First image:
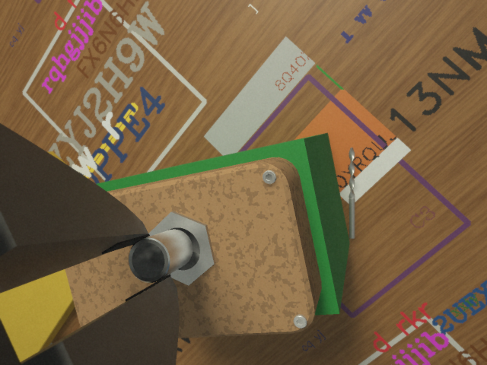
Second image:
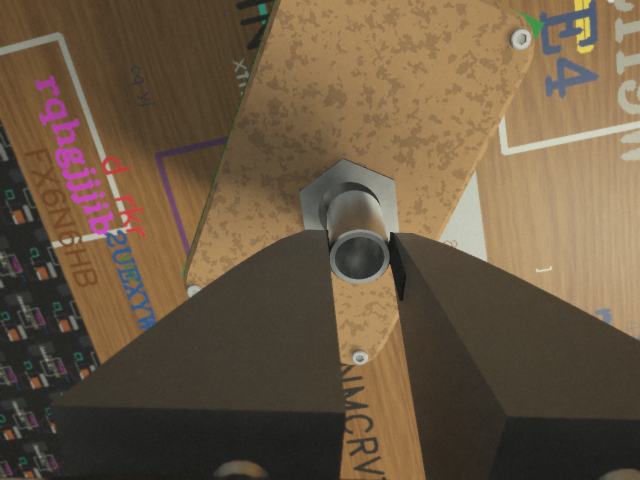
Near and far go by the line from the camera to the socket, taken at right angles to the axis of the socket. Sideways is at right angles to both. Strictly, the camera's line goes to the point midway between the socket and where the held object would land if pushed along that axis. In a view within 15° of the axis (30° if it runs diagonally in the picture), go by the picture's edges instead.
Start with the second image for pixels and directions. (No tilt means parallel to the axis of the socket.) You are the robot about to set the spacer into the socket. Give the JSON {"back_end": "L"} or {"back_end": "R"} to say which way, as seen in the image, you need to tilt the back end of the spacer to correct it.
{"back_end": "L"}
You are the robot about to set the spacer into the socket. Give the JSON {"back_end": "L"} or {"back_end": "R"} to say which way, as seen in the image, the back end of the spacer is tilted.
{"back_end": "R"}
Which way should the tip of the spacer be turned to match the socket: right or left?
Right
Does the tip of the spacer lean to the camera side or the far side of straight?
It leans to the camera side, by 10°.
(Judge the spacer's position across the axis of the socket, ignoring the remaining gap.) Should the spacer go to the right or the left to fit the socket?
It should go to the left.
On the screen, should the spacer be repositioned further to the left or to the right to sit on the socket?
It should be repositioned further to the left.
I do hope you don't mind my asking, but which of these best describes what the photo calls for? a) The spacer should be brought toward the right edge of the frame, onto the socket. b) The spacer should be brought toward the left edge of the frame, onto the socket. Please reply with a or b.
b
